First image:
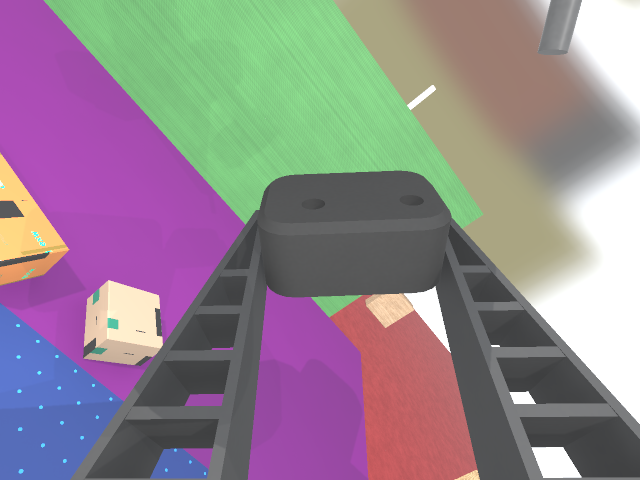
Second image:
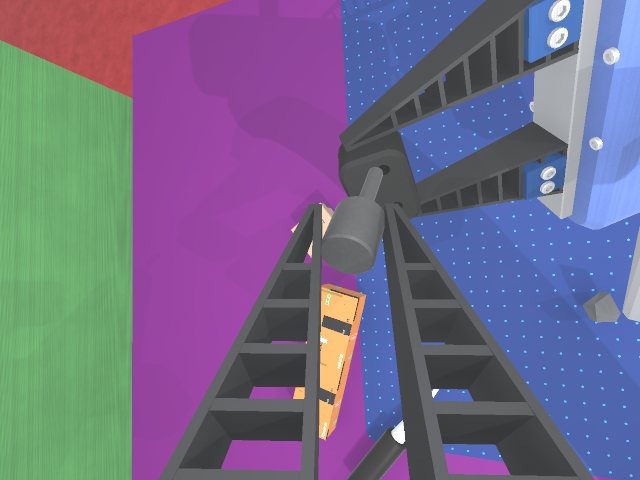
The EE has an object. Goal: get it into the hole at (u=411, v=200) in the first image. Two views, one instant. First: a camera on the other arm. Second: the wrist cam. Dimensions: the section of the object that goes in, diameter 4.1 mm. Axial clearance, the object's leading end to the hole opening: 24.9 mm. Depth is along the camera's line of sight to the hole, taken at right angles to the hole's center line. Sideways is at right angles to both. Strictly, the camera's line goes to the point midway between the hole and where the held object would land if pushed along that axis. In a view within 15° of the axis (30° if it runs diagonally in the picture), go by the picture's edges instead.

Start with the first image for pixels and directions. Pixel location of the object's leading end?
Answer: (552, 52)
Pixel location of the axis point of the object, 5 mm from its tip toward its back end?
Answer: (562, 15)
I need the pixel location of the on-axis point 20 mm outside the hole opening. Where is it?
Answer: (424, 90)
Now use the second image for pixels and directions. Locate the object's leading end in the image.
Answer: (375, 172)
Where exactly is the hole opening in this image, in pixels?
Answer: (383, 170)
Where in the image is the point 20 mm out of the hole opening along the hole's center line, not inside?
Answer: (389, 208)
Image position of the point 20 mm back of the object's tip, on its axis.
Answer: (359, 220)
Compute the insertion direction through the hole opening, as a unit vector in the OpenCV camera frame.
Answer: [0.02, -0.74, 0.67]
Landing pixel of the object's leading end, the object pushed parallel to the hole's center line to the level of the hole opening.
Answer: (369, 125)
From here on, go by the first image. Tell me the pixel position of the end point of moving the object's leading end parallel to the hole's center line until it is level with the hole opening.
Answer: (511, 198)
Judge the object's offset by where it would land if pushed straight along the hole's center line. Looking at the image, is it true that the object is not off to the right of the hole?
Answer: No
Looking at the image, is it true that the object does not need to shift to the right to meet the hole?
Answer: Yes
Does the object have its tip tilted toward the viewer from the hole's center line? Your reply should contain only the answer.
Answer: yes
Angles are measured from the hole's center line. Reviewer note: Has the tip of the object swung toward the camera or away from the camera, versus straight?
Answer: The tip has swung 17° toward the camera.
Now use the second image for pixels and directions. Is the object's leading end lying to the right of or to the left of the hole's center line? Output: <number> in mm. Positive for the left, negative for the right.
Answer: 2.4
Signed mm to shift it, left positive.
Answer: -2.4 mm
